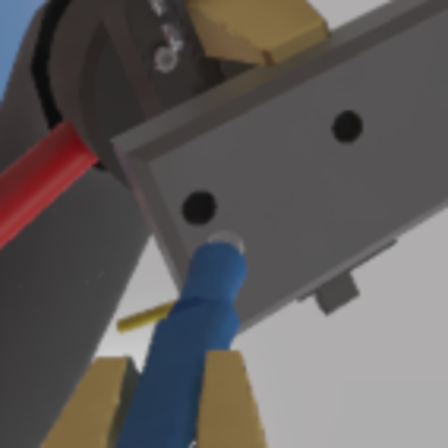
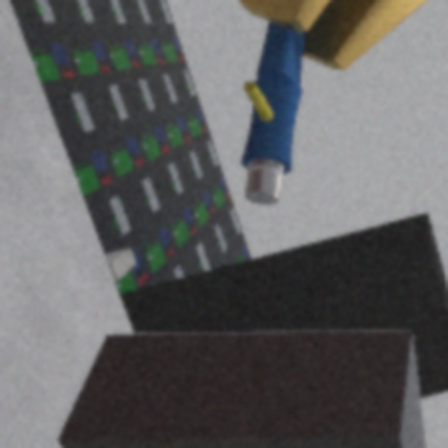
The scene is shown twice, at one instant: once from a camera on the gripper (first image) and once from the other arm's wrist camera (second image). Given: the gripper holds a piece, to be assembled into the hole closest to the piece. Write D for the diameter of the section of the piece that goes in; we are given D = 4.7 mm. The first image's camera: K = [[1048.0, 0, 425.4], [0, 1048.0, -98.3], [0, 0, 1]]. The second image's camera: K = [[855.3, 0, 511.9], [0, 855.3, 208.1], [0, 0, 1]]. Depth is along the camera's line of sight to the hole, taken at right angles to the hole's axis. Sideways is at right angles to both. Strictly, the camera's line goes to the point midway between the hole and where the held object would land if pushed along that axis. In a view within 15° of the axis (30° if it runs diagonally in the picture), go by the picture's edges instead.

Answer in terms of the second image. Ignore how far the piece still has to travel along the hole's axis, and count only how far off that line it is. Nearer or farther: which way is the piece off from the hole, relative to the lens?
Nearer
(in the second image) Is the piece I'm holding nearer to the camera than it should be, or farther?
It's nearer than it should be.
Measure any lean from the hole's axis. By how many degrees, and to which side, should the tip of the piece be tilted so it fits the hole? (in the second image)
8.9° to the left
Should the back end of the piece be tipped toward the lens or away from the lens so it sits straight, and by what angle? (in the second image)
Away from the lens, 26.8°
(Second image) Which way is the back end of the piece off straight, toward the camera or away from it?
Toward the camera, by 26.8°.
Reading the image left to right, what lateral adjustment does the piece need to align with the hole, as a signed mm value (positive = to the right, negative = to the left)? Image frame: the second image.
+2.8 mm
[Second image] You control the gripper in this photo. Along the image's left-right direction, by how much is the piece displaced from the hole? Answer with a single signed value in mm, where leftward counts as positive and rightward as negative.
+2.8 mm
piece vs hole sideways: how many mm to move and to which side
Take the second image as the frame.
2.8 mm, right
